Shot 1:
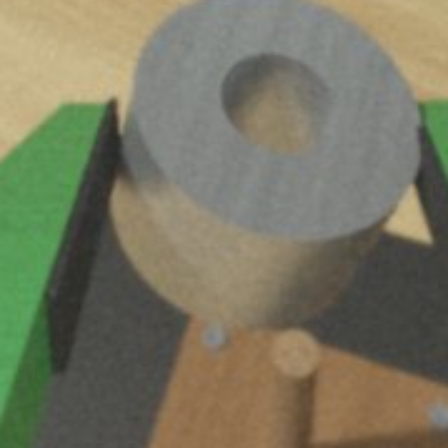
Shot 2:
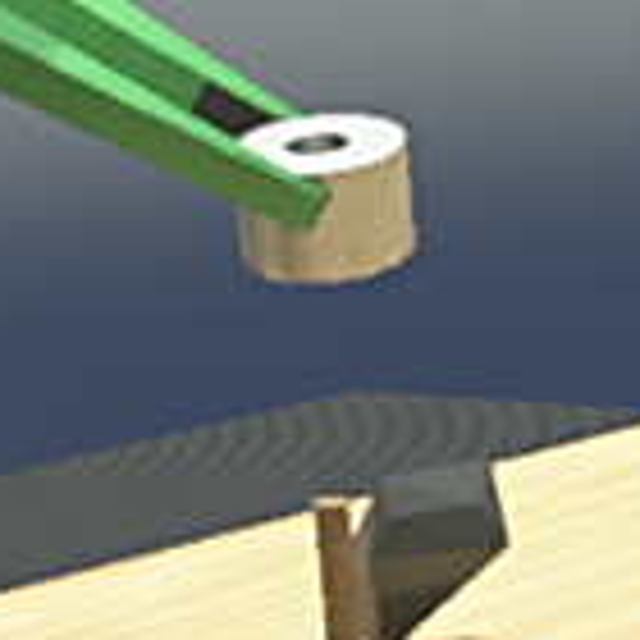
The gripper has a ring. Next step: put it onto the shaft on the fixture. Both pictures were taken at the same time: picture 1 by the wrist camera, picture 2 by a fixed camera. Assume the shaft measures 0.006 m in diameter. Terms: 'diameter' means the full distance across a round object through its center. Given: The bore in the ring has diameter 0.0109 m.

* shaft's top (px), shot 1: (295, 352)
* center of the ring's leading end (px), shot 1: (238, 200)
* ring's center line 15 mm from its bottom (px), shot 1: (270, 121)
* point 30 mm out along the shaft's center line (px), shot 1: (298, 257)
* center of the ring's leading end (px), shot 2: (328, 251)
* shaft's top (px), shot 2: (330, 501)
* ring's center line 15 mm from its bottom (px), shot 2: (319, 164)
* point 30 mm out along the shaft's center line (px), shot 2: (313, 317)
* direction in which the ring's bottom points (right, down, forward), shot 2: [0.15, 0.94, 0.31]
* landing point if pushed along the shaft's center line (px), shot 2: (352, 493)
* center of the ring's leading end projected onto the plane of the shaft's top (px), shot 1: (247, 336)
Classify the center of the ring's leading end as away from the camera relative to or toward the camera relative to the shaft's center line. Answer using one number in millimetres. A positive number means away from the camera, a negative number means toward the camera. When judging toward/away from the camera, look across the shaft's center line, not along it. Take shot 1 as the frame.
2
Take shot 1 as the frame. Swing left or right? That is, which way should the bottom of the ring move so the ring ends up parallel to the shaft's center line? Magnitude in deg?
right, 13°
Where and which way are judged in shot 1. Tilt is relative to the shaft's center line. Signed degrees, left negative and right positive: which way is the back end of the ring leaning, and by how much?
+13°
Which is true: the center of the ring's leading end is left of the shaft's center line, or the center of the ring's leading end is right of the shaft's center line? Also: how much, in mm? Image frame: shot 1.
left, 6 mm
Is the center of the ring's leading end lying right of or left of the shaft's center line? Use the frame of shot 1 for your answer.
left
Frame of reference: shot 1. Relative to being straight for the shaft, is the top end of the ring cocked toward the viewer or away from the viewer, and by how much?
Away from the viewer, 3°
